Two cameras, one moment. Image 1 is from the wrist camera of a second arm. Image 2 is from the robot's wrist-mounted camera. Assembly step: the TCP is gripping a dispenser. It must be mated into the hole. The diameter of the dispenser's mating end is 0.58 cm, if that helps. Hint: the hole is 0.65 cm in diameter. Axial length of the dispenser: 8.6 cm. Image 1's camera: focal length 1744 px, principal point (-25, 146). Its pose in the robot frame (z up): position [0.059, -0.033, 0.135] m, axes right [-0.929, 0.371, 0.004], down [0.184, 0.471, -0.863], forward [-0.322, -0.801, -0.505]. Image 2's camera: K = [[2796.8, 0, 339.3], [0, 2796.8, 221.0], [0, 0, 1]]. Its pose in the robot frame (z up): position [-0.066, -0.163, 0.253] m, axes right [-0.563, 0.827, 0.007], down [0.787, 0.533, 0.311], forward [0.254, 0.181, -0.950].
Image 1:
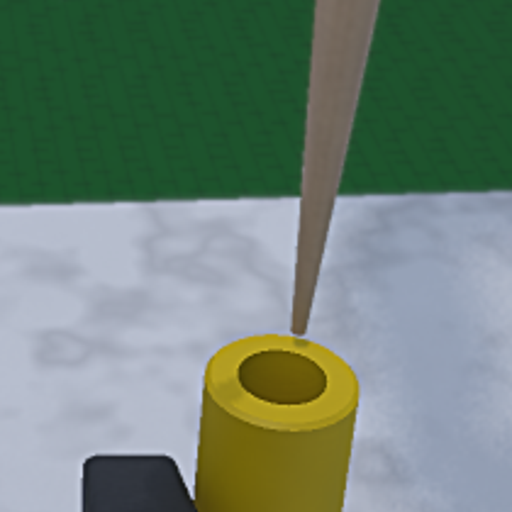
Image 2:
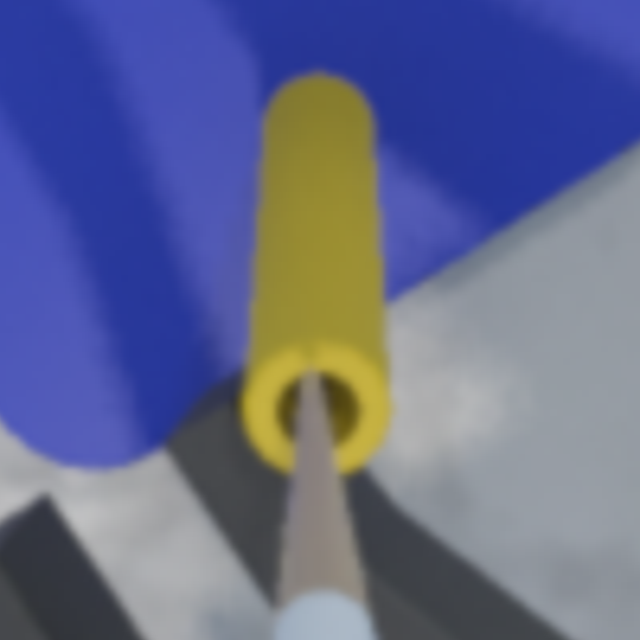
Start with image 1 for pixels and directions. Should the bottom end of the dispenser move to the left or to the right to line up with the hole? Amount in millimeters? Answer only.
Left, 0.8 mm
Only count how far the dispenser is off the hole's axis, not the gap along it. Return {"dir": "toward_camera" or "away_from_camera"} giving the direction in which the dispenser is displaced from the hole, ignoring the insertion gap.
{"dir": "away_from_camera"}
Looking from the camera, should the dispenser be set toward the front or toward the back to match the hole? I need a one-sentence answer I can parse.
It should be set toward the front.
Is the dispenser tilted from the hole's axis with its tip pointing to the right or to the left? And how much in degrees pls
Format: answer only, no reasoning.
Left, 1 degree
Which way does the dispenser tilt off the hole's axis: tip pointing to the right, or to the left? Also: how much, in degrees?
Left, 1 degree
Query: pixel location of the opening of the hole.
(282, 377)
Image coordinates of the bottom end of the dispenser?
(298, 331)
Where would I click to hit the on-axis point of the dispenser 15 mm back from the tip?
(323, 158)
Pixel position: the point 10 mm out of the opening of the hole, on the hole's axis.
(295, 264)
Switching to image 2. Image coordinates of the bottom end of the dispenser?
(310, 376)
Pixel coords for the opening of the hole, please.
(318, 411)
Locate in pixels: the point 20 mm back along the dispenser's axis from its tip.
(315, 481)
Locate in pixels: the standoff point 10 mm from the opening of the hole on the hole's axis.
(318, 463)
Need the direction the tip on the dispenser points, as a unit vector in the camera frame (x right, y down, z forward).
[-0.03, -0.30, 0.95]
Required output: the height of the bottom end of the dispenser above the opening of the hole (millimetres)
1.8 mm
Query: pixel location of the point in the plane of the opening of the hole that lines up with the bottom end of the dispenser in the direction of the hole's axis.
(310, 368)
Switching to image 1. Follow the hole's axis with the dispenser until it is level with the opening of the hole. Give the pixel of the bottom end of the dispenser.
(296, 350)
